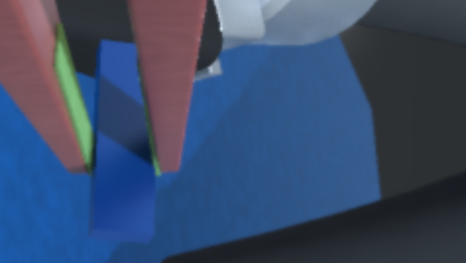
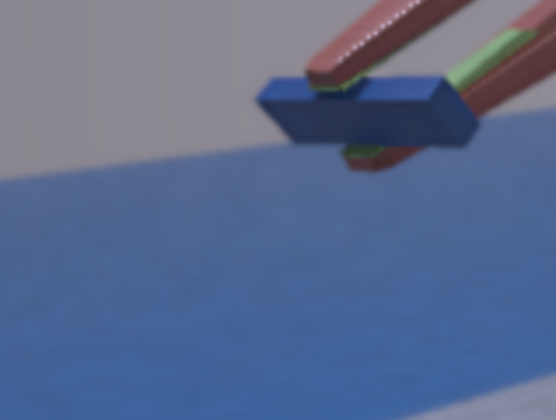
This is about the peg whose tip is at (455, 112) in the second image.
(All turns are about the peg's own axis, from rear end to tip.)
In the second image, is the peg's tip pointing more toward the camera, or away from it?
Toward

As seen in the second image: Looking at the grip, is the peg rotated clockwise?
No
